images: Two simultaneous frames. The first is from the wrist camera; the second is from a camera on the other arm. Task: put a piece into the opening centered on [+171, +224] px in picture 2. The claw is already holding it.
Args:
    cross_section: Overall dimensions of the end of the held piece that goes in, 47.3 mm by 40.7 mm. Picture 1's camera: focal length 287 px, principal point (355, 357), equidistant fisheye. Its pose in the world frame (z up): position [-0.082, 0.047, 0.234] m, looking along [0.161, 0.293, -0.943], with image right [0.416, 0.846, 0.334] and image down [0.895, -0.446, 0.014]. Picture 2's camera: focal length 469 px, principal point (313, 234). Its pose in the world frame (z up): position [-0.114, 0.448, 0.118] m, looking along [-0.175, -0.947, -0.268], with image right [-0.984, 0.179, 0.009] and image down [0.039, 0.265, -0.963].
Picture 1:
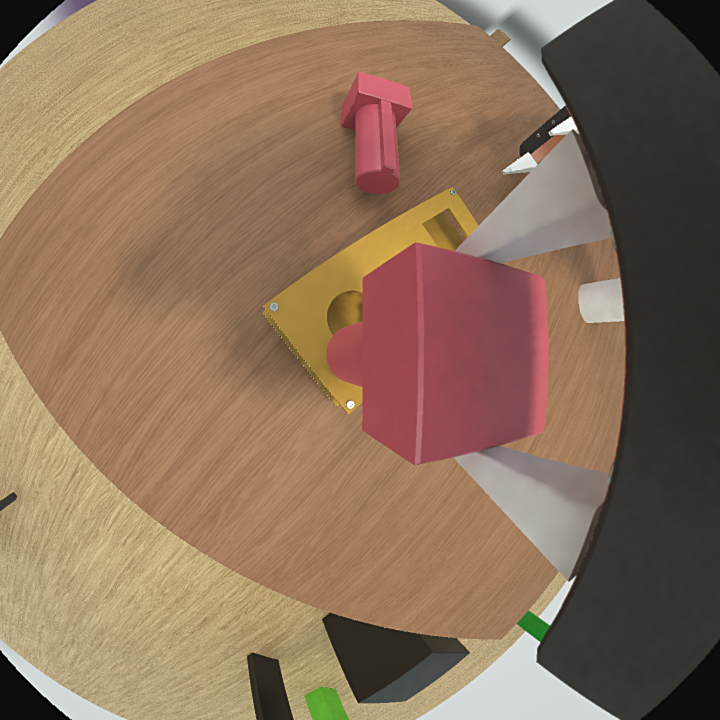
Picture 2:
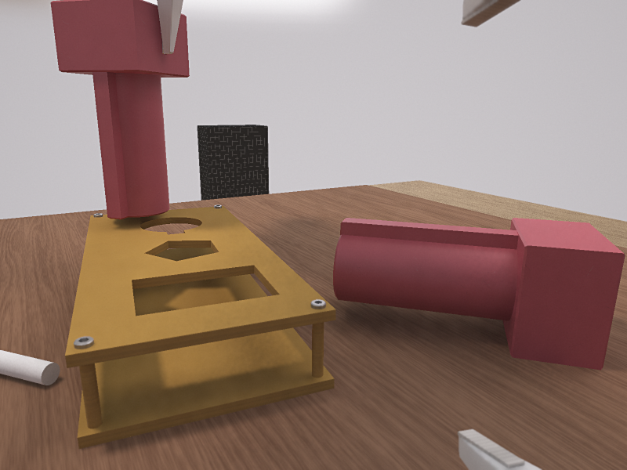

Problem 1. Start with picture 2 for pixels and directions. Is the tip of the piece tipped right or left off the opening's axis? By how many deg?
0°
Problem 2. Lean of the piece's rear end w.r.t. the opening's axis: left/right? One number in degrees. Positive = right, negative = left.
0
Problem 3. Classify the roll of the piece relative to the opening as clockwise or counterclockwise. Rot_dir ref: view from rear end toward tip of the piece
clockwise
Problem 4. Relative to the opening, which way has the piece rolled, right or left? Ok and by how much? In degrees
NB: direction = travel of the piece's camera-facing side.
left, 39°
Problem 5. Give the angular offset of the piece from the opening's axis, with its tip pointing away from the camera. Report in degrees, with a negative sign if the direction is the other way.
0
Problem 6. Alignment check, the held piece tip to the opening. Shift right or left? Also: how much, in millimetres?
right, 20.4 mm
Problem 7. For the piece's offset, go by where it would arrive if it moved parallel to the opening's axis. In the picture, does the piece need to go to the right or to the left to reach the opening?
It needs to go to the right.
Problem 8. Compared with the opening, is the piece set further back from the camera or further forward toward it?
Further back
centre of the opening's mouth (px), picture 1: (354, 318)
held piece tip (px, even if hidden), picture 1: (354, 354)
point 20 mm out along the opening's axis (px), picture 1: (364, 314)
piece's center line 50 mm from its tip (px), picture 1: (384, 354)
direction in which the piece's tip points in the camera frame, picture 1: [-0.33, -0.01, 0.94]
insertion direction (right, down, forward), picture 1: [-0.33, -0.01, 0.94]
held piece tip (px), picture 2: (139, 211)
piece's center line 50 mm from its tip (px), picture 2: (133, 139)
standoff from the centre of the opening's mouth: 6.7 mm
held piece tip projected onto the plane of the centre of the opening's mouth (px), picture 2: (140, 220)
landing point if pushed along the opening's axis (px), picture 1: (351, 354)
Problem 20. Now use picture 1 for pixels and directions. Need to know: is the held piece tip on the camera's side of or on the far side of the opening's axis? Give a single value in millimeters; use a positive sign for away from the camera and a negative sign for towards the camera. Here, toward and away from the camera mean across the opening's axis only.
-7.2
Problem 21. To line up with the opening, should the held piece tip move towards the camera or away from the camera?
away
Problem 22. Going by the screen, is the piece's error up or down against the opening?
The error is down on the screen.
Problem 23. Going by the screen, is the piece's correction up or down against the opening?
The correction is up on the screen.
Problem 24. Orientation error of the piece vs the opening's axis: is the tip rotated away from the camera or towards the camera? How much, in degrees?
0°
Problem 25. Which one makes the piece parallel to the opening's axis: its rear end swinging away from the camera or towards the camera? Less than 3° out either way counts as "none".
none
